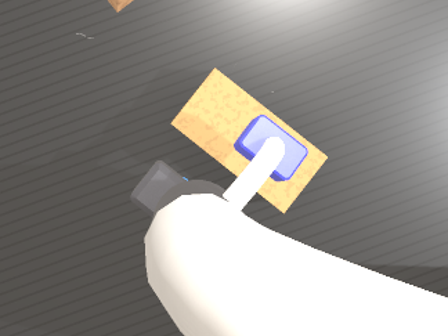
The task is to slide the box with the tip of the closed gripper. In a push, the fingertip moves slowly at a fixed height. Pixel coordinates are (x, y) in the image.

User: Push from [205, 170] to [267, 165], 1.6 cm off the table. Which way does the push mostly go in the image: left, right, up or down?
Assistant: right

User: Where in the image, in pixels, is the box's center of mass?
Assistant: [245, 138]

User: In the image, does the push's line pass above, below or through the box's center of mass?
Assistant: Below it

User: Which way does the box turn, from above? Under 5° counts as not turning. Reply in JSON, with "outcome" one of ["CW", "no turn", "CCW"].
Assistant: {"outcome": "CCW"}
